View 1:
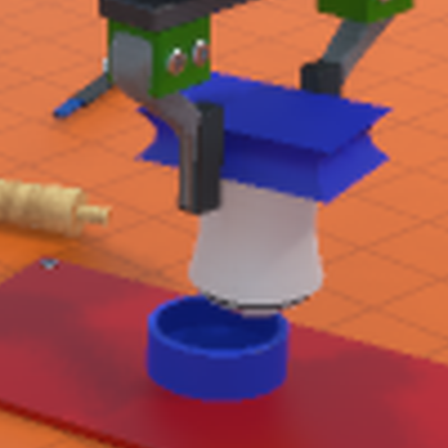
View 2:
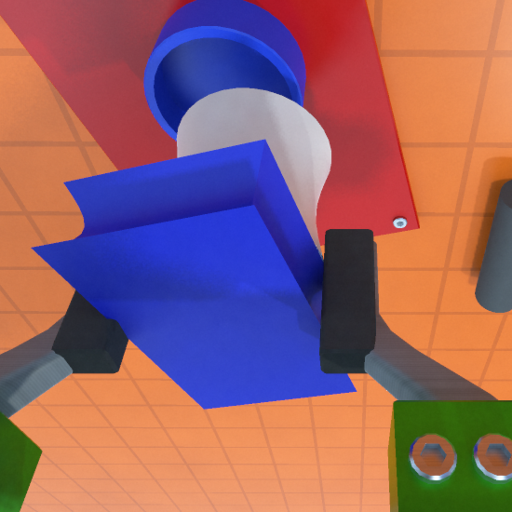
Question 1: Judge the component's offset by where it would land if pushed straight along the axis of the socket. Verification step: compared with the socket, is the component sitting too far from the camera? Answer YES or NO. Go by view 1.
YES
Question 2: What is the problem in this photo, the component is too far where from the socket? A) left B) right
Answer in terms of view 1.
B
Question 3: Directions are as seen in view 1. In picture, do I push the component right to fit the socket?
No
